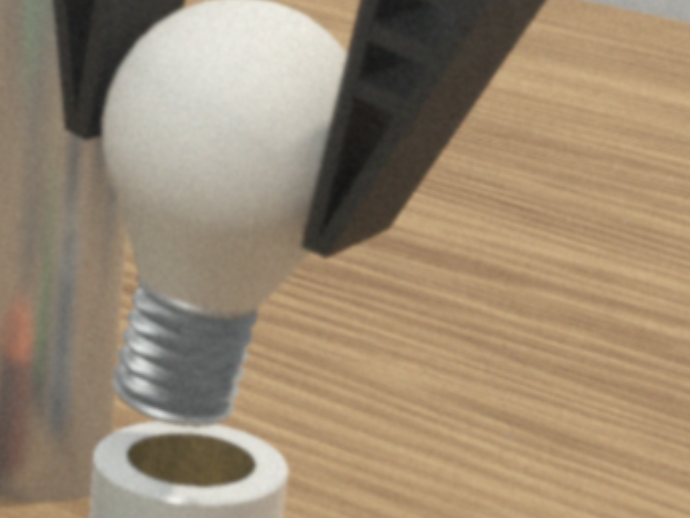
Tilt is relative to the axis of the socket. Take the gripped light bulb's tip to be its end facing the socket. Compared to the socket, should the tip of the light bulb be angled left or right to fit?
Right.
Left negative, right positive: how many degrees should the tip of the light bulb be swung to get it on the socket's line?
8°
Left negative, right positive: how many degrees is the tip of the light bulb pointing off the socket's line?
-8°
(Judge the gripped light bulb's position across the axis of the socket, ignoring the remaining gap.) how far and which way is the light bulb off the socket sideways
3 mm left
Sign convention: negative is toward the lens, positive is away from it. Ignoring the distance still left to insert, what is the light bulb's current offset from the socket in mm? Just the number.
2
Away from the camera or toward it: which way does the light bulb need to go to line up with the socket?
toward
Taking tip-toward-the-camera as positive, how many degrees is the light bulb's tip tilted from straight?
-2 degrees
